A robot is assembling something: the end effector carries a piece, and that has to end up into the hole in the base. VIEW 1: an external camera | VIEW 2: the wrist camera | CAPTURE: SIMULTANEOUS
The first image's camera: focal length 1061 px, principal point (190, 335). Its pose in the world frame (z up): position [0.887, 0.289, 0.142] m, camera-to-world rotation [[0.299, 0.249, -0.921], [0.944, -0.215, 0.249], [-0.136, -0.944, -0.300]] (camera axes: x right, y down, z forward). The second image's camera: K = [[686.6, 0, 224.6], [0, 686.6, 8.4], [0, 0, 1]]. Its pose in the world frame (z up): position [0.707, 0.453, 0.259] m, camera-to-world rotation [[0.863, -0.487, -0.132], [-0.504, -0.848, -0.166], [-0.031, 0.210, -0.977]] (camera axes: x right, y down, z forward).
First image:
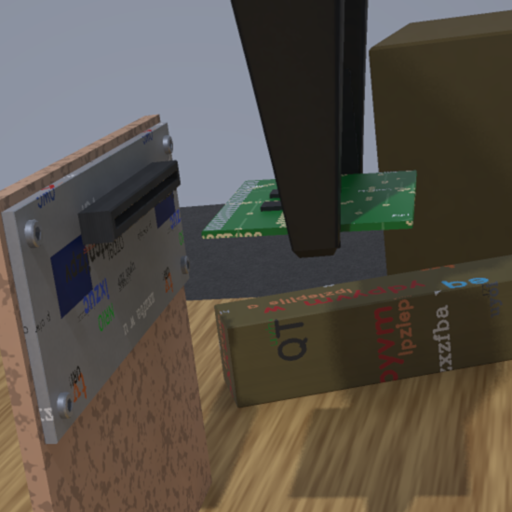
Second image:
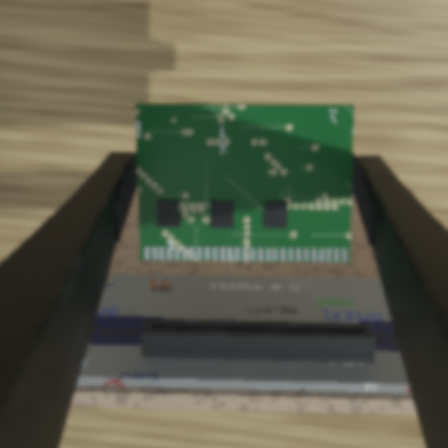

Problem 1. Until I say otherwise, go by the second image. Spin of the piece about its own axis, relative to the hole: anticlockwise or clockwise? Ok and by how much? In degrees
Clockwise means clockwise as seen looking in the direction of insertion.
0 deg
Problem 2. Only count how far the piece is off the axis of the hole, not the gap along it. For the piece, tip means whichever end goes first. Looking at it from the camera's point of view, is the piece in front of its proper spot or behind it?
behind
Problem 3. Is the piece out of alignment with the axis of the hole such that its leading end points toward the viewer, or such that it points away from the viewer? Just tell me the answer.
Toward
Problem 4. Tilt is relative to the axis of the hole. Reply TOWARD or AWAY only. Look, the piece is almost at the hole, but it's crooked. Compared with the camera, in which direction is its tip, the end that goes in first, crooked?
TOWARD
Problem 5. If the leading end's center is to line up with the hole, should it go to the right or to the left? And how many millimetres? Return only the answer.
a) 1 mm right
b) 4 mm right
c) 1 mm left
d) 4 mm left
b
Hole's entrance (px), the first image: (149, 196)
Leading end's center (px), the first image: (225, 206)
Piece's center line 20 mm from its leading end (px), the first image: (311, 202)
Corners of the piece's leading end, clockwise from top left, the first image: (244, 181), (244, 187), (202, 238), (201, 230)
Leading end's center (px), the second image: (244, 260)
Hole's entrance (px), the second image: (257, 328)
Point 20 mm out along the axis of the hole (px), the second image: (258, 259)
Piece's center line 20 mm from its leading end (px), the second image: (244, 189)
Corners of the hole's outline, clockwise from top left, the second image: (153, 323), (362, 327), (363, 332), (152, 328)
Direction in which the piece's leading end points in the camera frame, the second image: [0.01, 0.98, 0.17]
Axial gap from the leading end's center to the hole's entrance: 17 mm
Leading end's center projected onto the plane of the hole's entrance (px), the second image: (244, 316)
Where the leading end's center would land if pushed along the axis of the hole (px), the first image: (156, 213)
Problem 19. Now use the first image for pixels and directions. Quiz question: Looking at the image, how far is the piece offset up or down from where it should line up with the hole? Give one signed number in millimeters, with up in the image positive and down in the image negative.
-4 mm
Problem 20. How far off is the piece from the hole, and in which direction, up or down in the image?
4 mm down
